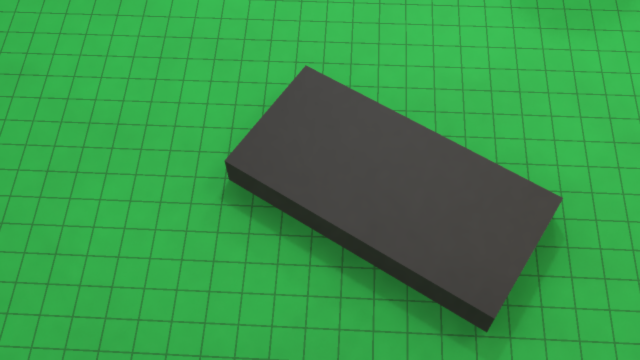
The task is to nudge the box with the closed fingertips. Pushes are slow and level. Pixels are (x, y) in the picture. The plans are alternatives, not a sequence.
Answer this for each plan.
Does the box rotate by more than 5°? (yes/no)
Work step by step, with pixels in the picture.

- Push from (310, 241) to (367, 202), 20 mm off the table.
Center of mass: (389, 188)
Looking along the push, its line passes 2 mm right of the center of mass.
That leaves almost no lever to turn it.
Answer: no

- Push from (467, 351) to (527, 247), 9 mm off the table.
Center of mass: (389, 188)
Looking along the push, its line passes 101 mm right of the center of mass.
Pushing on the right turns it counterclockwise.
Answer: yes
